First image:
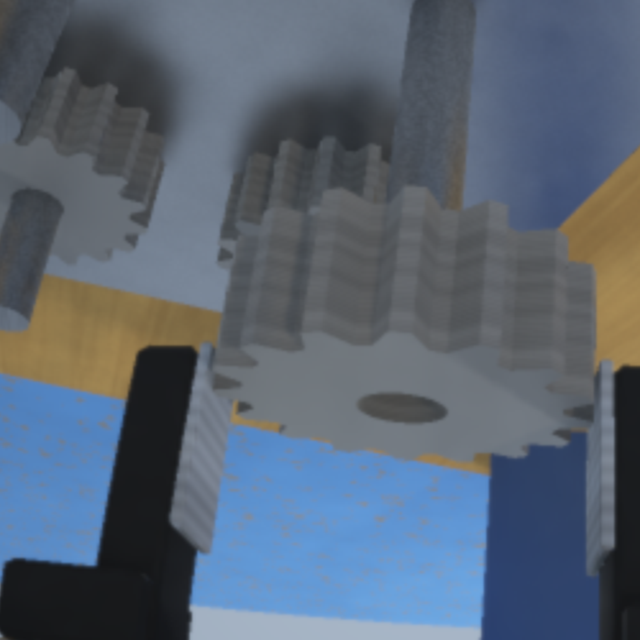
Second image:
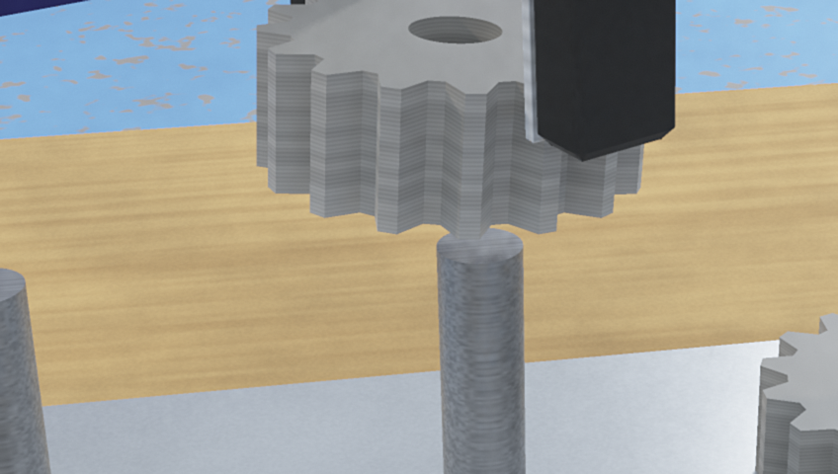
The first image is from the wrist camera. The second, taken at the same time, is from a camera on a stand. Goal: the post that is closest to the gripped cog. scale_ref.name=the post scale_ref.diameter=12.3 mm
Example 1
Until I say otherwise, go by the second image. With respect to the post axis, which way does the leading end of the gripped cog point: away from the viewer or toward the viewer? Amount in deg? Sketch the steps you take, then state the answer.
If it were straight, the gripped cog would be seen about 68° from end-on
It's seen about 69° from end-on
Its rear end leans 69 - 68 = 1° away from the viewer, so its leading end points toward the viewer
Answer: 1 degree toward
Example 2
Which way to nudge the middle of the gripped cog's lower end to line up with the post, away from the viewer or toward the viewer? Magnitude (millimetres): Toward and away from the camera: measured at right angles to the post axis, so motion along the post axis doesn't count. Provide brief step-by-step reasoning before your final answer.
The second image: leading end at (449, 163), post at (479, 245)
The first image: leading end at (414, 284), post at (421, 224)
Let g be the gap along the axis, d the offset away from the second image's camera, and s the offset to the right in the second image
s ≈ -3.9 mm
In the second image it looks 11.3 mm out along the axis: 0.91 g + 0.42 d = 11.3
In the first image it looks -0.3 mm across the axis (right is positive): 0.9 d - 0.43 s = -0.3
Solving: g = 13.4 mm, d = -2.2 mm
Answer: 2.2 mm away
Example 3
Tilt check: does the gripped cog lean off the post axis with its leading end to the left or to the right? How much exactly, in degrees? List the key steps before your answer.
Leading end at (449, 163)
10 mm back along its center line: (452, 93)
If it were straight, that would be at (447, 94)
The difference has a component of 4.8 px to the right
At about 7.43 px/mm, that's 4.8 / 7.43 = 0.6 mm
Its rear end leans asin(0.6 / 10) = 3° that way, so its leading end points to the left
Answer: 3 degrees left
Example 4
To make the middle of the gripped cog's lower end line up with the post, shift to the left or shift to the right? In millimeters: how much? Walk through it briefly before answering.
Leading end at (449, 163), post at (479, 245)
Gap along the axis ≈ 13.5 mm
Pushed straight on, it lands at (452, 252)
Its miss has a component of 27.6 px to the left
Scale that way ≈ 7.13 px/mm
Offset = 27.6 / 7.13 = 3.9 mm
Answer: 3.9 mm right
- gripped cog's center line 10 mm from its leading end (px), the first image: (407, 348)
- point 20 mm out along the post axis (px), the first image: (411, 338)
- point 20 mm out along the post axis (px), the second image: (476, 112)
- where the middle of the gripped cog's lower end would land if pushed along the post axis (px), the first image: (421, 208)
